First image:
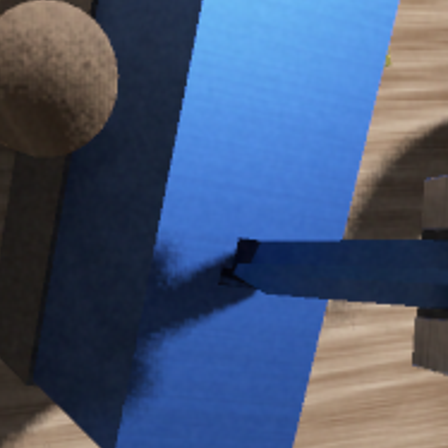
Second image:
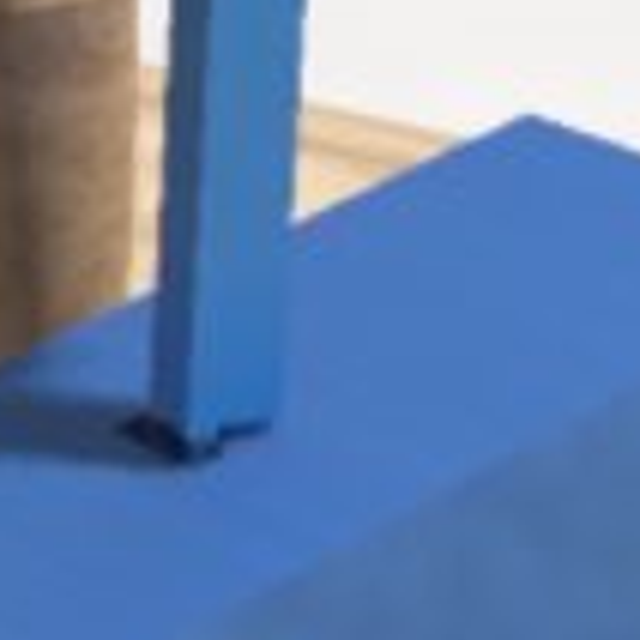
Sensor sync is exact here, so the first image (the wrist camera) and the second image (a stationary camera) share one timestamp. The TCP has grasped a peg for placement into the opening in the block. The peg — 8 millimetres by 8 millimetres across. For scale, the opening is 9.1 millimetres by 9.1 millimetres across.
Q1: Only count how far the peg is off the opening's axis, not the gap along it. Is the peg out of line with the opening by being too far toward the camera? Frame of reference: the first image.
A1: No

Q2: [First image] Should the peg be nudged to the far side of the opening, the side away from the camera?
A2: No

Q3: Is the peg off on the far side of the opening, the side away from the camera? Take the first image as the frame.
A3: Yes

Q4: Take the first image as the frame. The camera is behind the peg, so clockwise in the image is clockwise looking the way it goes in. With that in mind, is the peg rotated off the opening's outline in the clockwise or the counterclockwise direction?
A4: It's rotated off in the clockwise direction.

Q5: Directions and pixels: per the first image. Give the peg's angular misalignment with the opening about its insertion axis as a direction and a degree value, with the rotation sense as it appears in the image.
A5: clockwise 22.1 deg

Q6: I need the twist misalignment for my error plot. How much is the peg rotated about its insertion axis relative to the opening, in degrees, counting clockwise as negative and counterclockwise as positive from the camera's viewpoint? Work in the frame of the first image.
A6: -22.1°

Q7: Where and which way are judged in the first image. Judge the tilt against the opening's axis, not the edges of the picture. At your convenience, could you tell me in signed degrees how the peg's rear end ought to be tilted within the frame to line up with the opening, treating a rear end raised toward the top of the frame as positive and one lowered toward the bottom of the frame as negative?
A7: -9.4°

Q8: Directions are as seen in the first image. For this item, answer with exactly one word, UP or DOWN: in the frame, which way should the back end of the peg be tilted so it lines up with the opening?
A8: DOWN
